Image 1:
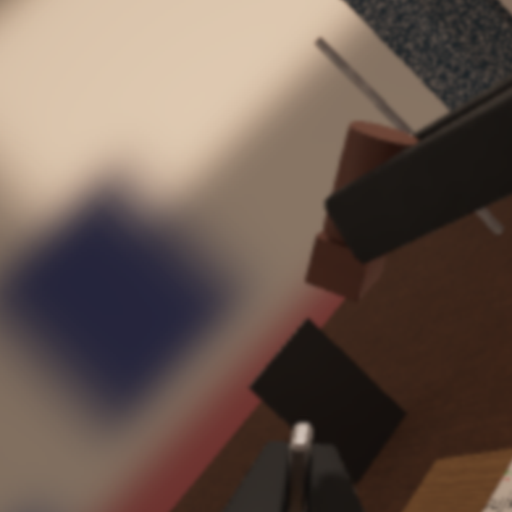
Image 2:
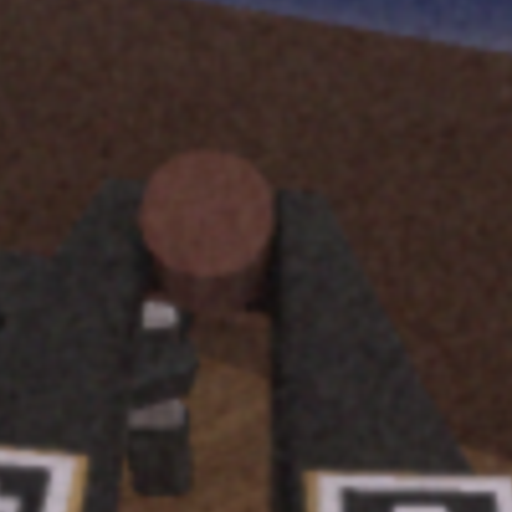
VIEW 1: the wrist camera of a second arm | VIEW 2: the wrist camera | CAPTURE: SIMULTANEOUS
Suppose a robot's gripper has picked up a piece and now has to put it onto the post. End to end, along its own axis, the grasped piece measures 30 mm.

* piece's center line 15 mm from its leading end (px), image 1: (363, 206)
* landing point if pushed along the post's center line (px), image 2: (215, 347)
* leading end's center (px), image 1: (343, 278)
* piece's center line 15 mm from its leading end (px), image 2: (212, 244)
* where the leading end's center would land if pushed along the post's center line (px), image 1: (331, 411)
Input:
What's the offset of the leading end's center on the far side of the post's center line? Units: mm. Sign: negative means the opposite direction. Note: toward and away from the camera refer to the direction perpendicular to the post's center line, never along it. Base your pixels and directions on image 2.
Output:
-5.5
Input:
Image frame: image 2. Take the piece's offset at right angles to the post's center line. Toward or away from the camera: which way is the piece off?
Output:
Toward the camera
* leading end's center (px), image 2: (217, 271)
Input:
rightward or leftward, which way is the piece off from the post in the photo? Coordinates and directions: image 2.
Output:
rightward
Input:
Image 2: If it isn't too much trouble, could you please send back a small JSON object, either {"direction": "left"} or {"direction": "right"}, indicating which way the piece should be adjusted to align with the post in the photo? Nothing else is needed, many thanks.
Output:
{"direction": "left"}
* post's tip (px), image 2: (141, 312)
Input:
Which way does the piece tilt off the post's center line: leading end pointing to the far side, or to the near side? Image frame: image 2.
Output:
far side
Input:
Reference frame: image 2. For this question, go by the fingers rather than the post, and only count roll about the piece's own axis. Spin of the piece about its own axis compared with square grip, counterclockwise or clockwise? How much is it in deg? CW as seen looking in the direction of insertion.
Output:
clockwise, 9°
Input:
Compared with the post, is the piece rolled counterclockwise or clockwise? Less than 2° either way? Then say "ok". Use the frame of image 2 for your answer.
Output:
clockwise
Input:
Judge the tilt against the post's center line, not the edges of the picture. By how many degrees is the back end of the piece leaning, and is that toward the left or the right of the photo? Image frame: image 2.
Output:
3°, toward the left.
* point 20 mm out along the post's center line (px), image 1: (308, 342)
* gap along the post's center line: 29.5 mm
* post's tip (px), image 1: (301, 433)
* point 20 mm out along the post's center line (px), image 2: (135, 260)
